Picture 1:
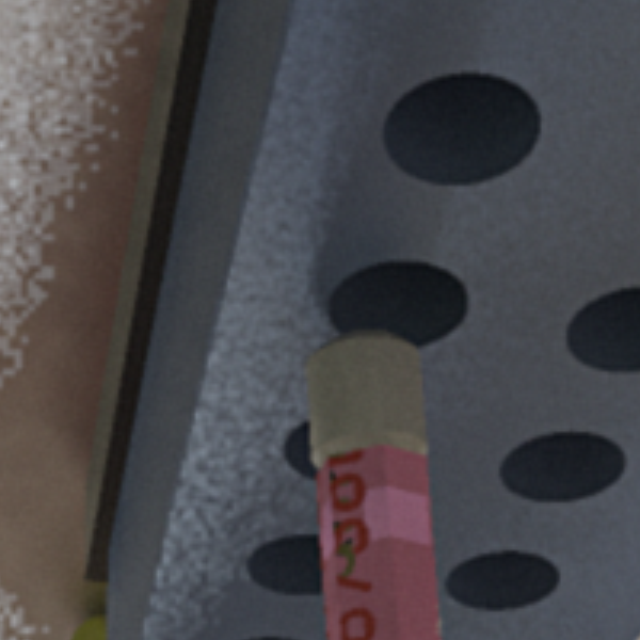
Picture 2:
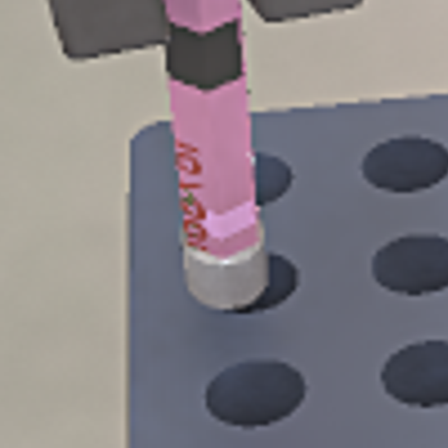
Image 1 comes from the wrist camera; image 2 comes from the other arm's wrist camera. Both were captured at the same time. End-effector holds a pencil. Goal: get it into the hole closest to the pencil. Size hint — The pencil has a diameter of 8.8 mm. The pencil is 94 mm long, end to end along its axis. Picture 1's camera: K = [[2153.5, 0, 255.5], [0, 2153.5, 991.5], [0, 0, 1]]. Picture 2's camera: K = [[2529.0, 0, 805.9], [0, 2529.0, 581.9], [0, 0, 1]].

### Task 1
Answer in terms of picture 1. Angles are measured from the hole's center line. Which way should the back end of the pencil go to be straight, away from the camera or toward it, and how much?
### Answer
Toward the camera, 12 degrees.
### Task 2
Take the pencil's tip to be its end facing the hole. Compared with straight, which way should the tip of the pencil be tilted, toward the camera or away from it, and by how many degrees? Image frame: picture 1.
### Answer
Away from the camera, 12°
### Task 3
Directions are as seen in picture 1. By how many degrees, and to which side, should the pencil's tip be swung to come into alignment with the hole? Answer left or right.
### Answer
2 degrees, right
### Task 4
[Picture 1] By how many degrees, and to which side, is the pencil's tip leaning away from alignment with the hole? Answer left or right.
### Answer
2 degrees, left
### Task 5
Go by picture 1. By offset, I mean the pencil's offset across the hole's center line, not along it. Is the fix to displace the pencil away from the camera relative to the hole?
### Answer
No
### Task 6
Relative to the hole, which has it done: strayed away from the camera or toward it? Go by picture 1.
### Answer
away
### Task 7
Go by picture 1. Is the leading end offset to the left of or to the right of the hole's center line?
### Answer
Left
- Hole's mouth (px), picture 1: (398, 306)
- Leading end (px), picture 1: (361, 350)
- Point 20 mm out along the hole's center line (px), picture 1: (407, 533)
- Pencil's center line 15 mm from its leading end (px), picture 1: (375, 537)
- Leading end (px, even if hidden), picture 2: (227, 283)
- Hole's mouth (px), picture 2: (250, 282)
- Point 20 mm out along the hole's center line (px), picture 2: (222, 137)
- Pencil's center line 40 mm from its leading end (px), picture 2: (202, 24)
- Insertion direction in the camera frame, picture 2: [-0.01, 0.69, 0.72]
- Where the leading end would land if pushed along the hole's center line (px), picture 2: (230, 299)
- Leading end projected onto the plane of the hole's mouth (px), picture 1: (361, 325)
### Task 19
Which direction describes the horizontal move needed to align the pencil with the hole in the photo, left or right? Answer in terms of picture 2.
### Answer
Right
